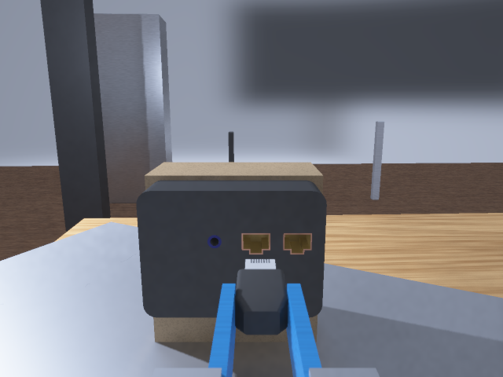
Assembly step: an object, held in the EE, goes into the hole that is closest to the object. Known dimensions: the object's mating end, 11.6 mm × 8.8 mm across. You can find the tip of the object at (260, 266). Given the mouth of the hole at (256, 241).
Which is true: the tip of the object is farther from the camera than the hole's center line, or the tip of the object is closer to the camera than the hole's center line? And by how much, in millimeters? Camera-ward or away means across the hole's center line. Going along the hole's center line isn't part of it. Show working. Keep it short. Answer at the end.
Tip at (260, 266), hole at (256, 241)
Gap along the axis ≈ 24.3 mm
Pushed straight in, it lands at (259, 244)
Its miss has a component of 2.7 px farther from the camera
Scale that way ≈ 2.04 px/mm
Offset = 2.7 / 2.04 = 1.3 mm
Final answer: 1.3 mm farther
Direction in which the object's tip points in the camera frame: [0.00, -0.21, 0.98]
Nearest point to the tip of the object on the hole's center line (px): (256, 263)
